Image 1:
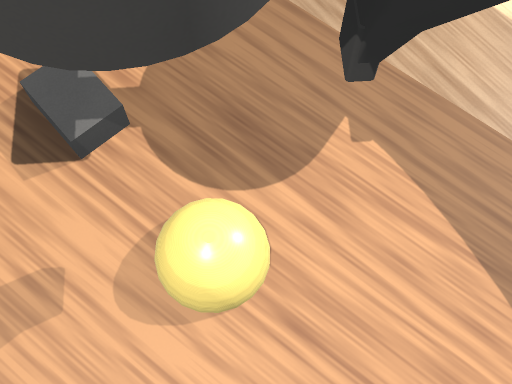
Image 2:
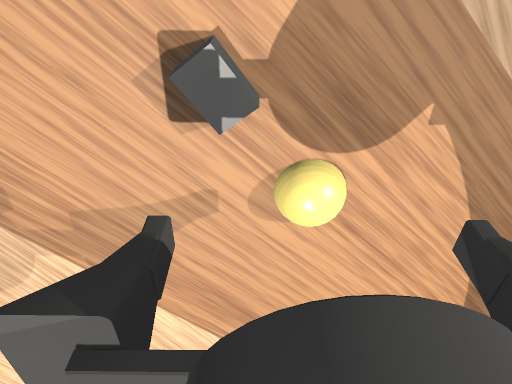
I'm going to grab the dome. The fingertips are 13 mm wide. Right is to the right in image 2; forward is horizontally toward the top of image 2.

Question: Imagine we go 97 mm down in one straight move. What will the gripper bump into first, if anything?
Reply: The table
